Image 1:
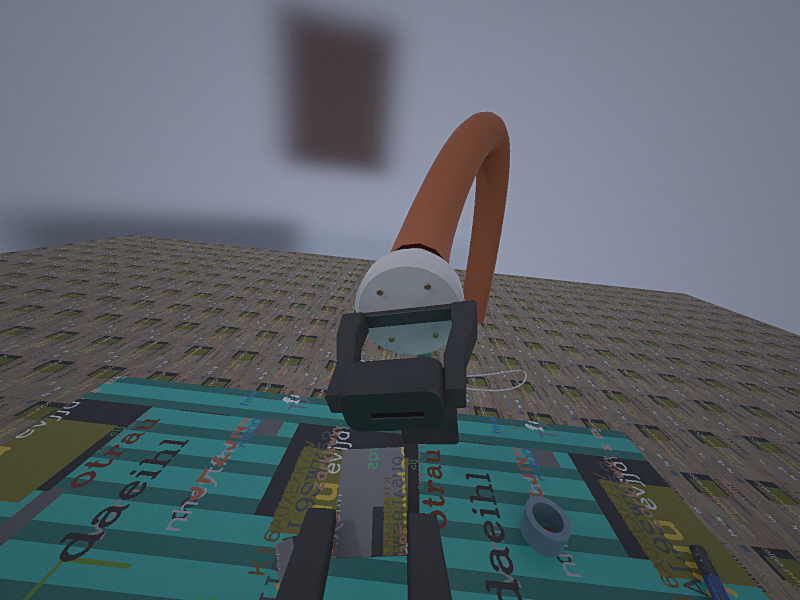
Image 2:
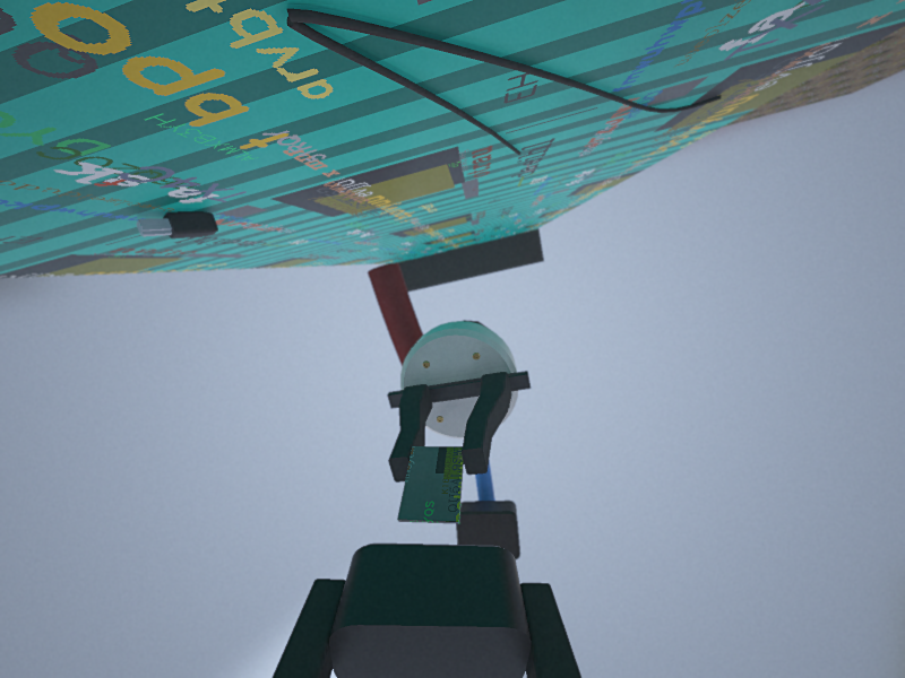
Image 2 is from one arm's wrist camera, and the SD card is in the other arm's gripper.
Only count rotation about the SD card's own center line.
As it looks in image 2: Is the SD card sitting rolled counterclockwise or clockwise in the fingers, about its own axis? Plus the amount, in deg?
Clockwise, 7 deg
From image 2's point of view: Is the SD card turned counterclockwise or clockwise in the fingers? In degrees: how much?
Clockwise, 7 deg
